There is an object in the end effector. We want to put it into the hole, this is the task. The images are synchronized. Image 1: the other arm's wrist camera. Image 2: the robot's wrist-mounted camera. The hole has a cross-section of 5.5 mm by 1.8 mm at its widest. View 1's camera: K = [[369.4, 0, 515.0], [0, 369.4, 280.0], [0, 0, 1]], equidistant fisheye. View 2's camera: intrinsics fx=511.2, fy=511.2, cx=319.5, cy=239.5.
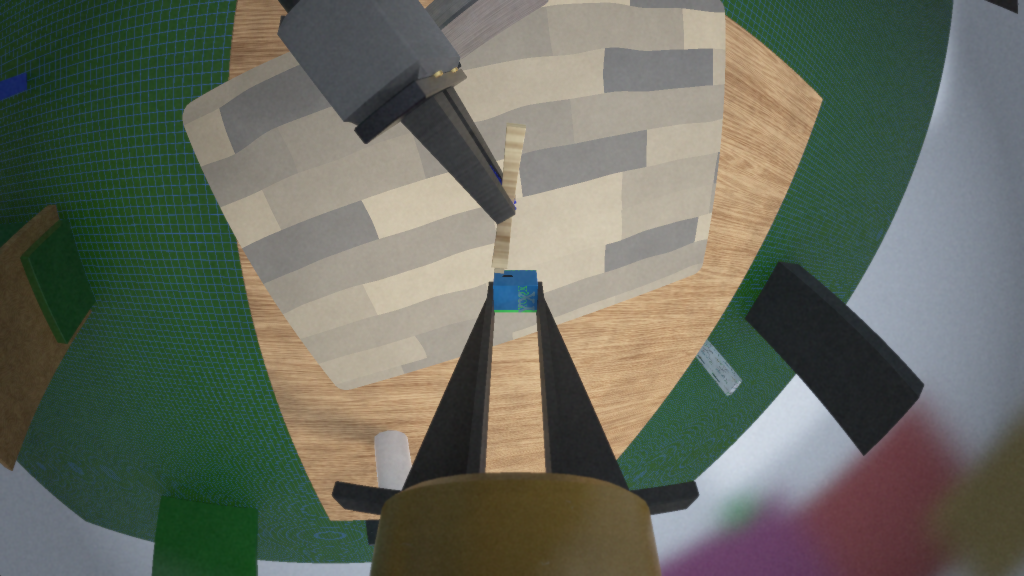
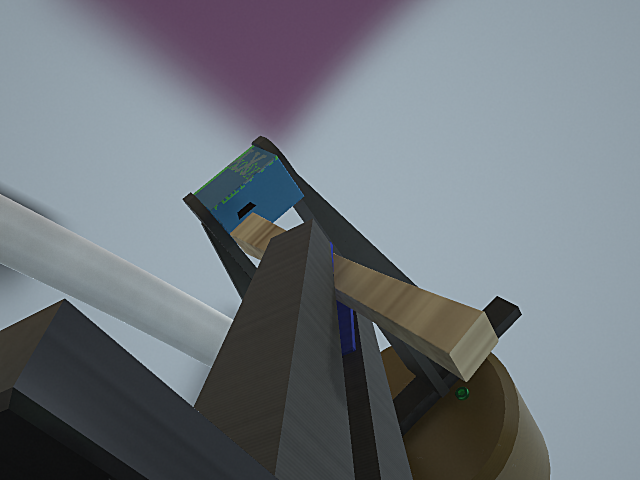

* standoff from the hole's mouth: 3.1 mm
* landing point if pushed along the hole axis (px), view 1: (499, 277)
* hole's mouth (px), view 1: (507, 276)
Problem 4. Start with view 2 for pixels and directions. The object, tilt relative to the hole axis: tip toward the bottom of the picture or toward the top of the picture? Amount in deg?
3° down
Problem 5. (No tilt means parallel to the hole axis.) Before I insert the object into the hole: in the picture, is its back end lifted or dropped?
Lifted
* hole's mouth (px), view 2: (245, 209)
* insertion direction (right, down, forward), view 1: [0.00, 0.81, 0.58]
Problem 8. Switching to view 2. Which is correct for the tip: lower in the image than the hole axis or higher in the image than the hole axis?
lower
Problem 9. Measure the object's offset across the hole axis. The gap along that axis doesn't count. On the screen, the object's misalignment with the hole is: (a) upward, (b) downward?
(b) downward
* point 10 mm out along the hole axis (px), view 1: (507, 258)
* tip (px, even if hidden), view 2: (240, 228)
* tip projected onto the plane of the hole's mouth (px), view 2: (236, 224)
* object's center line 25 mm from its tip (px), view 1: (504, 225)
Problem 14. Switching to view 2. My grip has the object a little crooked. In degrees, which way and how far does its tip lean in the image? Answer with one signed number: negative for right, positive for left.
6°
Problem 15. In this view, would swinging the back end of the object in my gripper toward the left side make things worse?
No
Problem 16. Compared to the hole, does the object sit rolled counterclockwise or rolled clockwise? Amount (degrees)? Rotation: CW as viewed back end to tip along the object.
0°
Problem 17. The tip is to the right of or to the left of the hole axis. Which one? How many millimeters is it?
2.6 mm left
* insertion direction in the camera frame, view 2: [-0.47, -0.30, 0.83]
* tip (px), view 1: (498, 272)
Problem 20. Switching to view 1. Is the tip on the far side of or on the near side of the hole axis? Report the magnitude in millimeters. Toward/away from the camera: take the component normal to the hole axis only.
1.2 mm to the near side
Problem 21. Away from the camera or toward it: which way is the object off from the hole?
toward
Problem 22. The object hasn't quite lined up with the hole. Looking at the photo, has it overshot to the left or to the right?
It has overshot to the left.
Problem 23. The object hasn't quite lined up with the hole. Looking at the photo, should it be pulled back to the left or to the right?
It should be pulled back to the right.
